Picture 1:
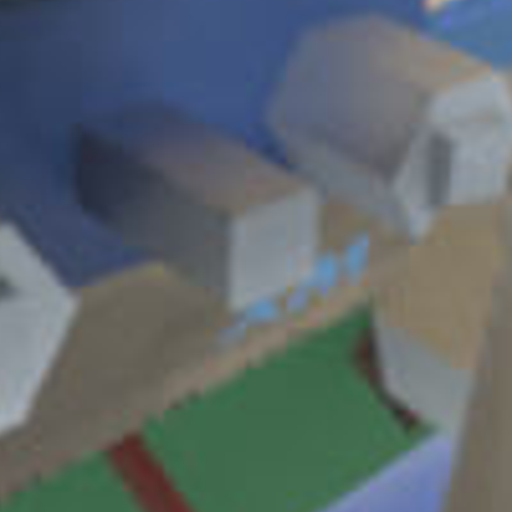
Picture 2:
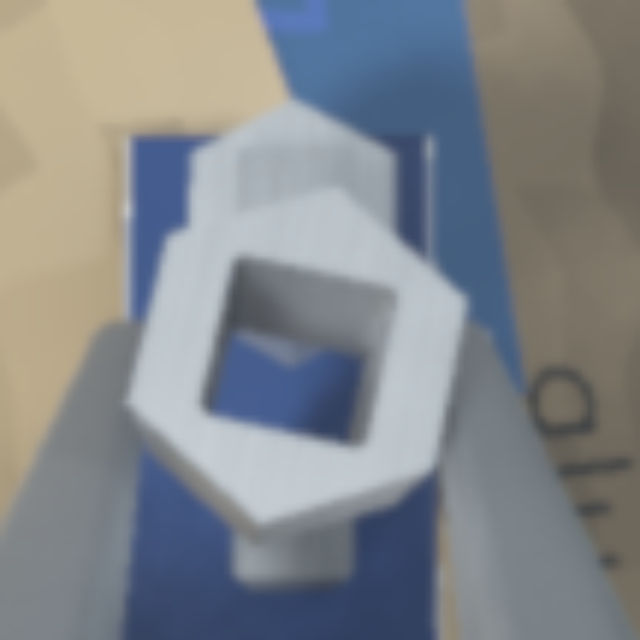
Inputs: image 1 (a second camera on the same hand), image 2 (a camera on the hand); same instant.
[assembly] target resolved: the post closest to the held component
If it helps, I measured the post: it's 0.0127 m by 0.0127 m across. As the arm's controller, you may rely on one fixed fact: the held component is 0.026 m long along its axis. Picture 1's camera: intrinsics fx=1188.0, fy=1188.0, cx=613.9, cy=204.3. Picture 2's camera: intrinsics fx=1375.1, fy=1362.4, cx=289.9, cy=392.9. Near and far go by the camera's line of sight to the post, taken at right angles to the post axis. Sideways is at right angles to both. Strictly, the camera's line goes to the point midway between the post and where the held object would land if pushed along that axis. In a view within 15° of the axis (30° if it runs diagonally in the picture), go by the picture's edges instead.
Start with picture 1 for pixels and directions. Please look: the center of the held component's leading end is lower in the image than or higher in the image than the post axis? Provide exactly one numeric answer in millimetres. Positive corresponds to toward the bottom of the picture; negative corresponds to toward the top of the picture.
-6.4
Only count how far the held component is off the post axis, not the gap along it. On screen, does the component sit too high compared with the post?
Yes
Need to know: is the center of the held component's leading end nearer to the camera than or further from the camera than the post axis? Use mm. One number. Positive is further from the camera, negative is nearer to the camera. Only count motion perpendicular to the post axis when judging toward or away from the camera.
6.2
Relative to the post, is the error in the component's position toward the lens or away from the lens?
Away from the lens
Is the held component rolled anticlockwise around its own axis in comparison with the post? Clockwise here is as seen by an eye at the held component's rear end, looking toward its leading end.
No
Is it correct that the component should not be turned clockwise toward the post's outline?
Yes
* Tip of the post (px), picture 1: [275, 249]
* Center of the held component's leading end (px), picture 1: [451, 289]
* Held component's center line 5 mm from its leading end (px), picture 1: [484, 310]
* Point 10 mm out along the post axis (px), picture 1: [335, 285]
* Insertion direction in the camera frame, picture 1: [-0.80, -0.40, 0.45]
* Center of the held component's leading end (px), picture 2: [285, 408]
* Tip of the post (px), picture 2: [293, 519]
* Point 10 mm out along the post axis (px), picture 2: [293, 510]
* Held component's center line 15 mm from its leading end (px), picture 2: [292, 378]
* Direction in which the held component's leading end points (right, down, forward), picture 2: [-0.05, 0.18, 0.98]
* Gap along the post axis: 19.6 mm
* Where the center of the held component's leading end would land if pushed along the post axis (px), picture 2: [285, 438]
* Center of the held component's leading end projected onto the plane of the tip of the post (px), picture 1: [333, 220]
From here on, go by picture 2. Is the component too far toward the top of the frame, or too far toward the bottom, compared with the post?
Too far toward the top
